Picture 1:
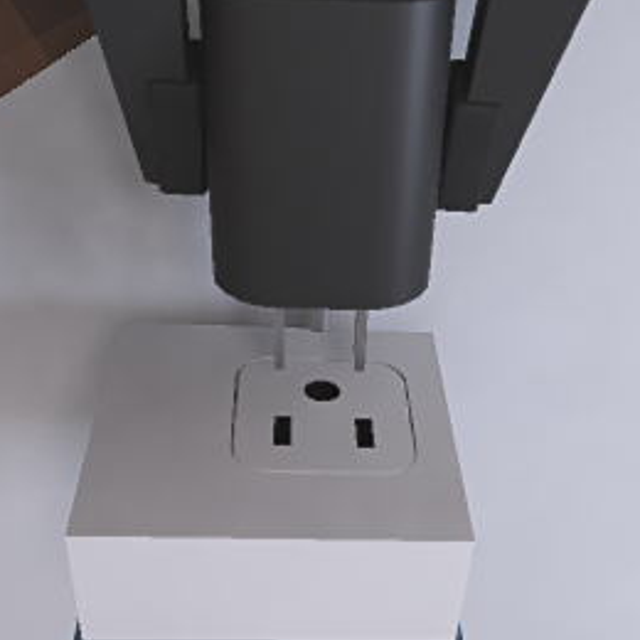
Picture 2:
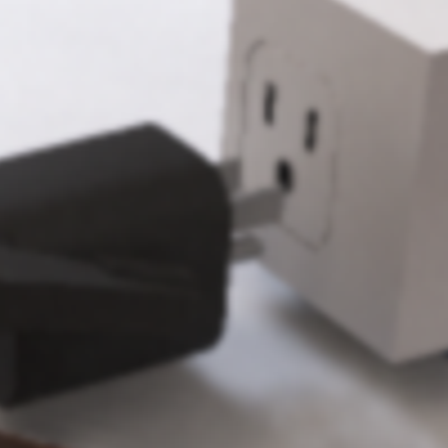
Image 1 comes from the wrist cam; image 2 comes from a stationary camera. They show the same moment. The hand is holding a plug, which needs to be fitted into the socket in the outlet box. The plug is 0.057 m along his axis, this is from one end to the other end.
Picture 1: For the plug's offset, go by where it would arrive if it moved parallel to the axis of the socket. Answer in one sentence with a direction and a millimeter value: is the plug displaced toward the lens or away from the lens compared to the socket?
It is displaced 11.8 mm away from the lens.

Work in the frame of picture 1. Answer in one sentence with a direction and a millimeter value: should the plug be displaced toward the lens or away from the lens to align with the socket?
It should be displaced 11.8 mm toward the lens.

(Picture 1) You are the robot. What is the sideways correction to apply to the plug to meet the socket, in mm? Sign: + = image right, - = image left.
+1.2 mm

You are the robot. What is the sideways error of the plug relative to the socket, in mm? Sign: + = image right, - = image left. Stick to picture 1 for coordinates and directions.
-1.2 mm
